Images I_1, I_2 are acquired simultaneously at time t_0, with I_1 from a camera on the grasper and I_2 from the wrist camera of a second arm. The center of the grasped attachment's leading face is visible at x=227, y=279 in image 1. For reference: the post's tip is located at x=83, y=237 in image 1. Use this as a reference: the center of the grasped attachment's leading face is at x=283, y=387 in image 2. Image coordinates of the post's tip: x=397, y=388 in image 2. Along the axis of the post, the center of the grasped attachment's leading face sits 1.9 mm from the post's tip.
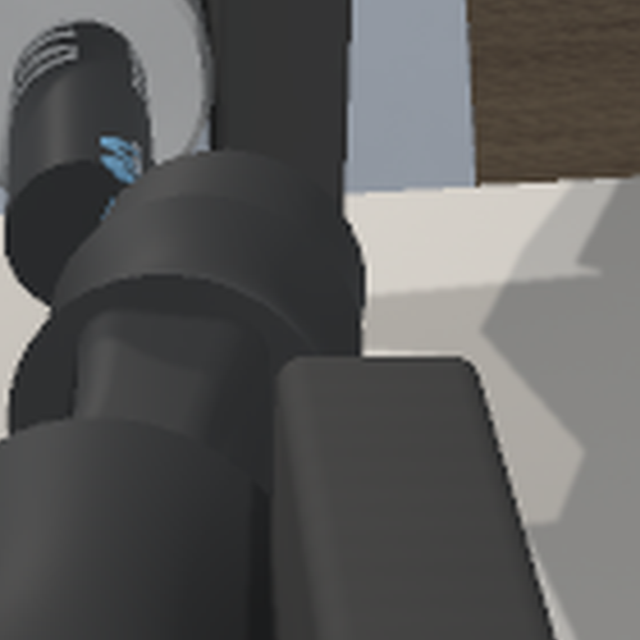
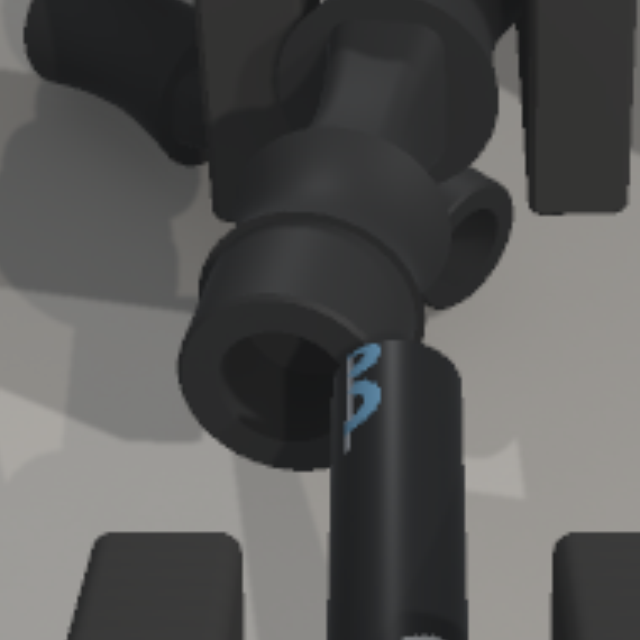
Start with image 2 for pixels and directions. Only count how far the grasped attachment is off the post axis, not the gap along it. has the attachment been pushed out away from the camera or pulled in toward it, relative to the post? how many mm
pushed out away from the camera, 2 mm
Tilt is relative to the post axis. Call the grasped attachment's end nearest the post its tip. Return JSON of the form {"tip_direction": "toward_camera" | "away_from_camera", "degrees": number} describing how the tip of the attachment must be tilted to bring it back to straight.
{"tip_direction": "away_from_camera", "degrees": 5.2}
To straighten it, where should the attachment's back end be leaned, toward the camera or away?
It should be leaned toward the camera.
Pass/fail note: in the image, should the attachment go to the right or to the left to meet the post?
To the right
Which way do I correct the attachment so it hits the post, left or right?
right
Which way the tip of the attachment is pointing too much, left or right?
It points too much to the left.
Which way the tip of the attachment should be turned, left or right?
It should be turned to the right.
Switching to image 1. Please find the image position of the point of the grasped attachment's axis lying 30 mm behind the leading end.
x=127, y=556
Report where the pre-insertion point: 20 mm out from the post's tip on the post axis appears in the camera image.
x=85, y=362
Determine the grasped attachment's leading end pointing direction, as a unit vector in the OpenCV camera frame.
[0.18, -0.40, 0.90]
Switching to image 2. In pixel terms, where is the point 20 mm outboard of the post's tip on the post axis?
x=397, y=175
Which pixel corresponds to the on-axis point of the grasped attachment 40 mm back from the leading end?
x=402, y=51
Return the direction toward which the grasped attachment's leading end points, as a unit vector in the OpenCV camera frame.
[-0.18, 0.67, -0.72]
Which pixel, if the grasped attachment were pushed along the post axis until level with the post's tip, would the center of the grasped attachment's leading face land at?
x=282, y=409
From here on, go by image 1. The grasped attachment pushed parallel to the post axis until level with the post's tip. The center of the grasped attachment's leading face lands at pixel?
x=226, y=268
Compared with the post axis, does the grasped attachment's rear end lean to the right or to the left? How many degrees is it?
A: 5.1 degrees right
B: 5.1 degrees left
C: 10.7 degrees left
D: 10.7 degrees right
C
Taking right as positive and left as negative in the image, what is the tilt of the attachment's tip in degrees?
10.7°
